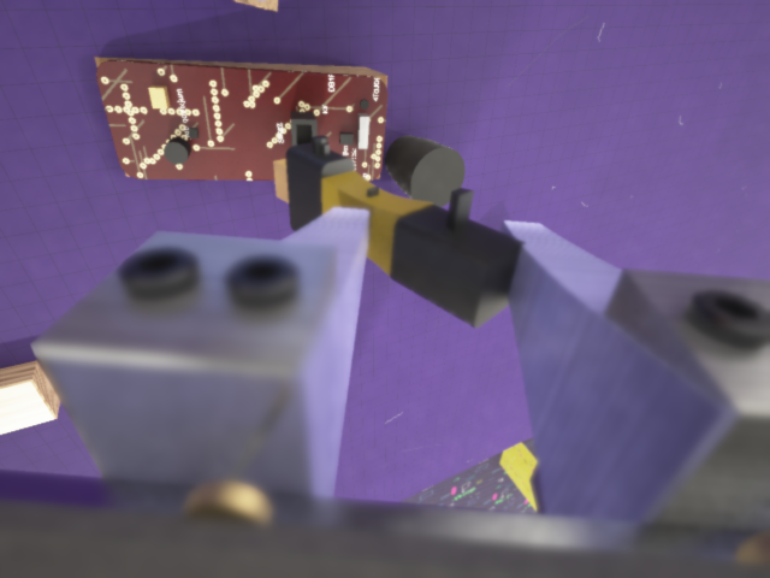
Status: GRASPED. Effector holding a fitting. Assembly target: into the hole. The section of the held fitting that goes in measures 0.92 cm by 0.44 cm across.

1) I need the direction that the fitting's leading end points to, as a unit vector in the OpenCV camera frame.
[-0.71, -0.43, 0.56]

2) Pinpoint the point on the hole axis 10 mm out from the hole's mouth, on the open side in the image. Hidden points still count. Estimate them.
(306, 149)

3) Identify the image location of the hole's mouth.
(304, 140)

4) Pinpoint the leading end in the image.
(281, 177)

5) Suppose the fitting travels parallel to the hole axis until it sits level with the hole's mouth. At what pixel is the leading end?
(281, 143)

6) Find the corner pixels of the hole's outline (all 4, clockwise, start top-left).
(296, 124), (311, 125), (312, 155), (297, 155)

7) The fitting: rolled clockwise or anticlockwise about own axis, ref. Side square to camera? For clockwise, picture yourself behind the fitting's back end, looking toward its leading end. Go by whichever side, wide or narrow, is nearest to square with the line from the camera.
Anticlockwise

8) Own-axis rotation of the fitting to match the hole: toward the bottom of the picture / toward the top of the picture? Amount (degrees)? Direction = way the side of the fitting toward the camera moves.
1° up

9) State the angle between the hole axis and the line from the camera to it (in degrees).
15

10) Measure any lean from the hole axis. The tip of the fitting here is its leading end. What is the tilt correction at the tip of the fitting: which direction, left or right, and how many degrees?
Right, 33°

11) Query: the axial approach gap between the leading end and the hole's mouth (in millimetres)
31.0

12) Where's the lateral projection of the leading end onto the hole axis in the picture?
(310, 173)

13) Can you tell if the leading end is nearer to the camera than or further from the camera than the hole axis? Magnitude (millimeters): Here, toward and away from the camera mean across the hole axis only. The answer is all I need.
0.6 mm further

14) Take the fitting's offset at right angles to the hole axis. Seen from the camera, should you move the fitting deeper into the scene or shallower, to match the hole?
Shallower

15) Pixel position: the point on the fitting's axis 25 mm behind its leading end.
(346, 209)

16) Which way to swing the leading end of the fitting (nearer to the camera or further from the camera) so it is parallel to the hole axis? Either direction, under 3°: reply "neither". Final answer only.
neither

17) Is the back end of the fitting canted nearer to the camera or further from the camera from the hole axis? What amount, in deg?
1° further
